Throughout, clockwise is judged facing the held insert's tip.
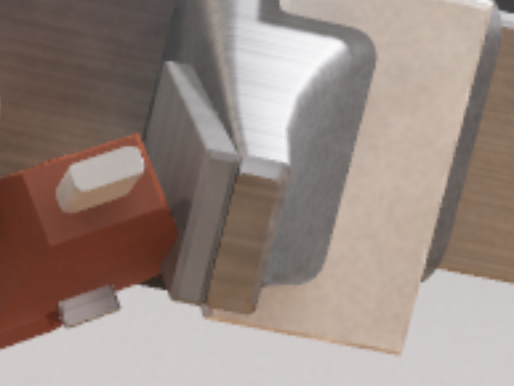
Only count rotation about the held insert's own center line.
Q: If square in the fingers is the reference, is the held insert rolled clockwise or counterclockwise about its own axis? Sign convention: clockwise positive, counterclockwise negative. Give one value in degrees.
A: -30
